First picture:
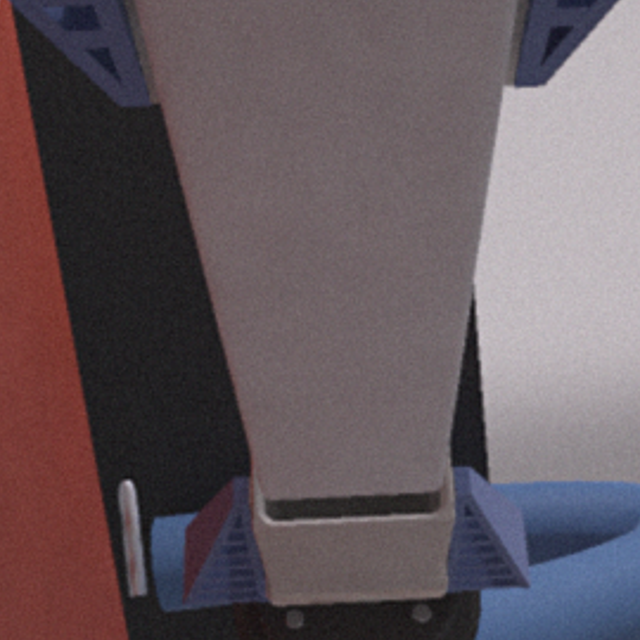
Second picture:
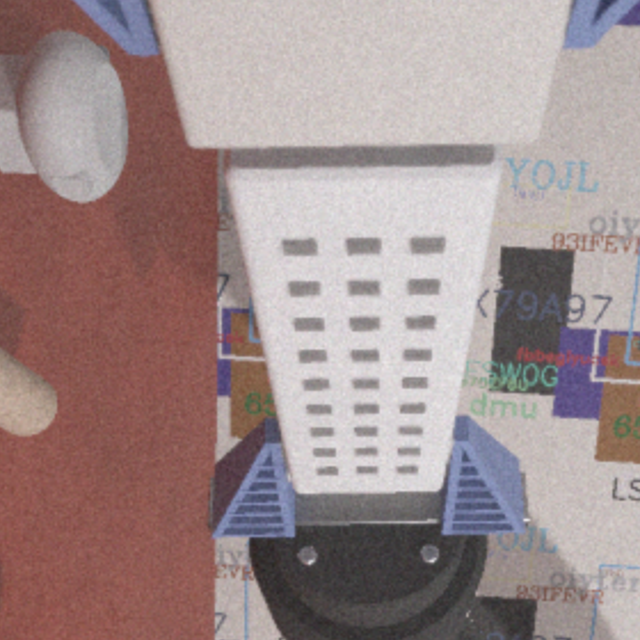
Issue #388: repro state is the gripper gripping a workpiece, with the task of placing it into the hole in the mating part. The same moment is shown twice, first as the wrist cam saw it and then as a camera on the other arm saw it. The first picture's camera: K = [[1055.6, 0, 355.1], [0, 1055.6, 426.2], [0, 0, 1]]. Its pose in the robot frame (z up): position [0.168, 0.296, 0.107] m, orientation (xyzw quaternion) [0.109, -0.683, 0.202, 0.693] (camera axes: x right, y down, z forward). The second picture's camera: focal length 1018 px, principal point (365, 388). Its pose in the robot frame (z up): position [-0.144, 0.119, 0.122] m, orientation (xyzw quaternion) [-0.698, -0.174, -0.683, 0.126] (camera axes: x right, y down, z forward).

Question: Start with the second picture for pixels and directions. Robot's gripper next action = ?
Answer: It's lined up and straight, so guide it straight in.
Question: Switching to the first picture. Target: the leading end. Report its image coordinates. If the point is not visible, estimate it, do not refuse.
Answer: (350, 459)
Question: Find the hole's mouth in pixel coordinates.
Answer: (351, 477)
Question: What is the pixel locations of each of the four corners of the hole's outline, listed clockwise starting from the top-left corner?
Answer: (263, 444), (435, 436), (442, 511), (264, 520)
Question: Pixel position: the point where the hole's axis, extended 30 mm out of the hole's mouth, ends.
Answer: (348, 416)
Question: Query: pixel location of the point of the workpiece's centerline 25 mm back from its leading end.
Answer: (347, 406)
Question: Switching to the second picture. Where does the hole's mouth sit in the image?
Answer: (361, 74)
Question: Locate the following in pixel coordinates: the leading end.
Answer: (362, 122)
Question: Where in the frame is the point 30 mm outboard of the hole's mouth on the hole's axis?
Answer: (363, 210)
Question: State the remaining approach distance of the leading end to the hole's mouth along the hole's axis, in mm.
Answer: 9.5 mm
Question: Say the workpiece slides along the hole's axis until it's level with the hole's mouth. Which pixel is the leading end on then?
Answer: (361, 74)
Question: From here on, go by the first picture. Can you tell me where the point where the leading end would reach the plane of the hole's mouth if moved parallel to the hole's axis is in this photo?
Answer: (351, 477)
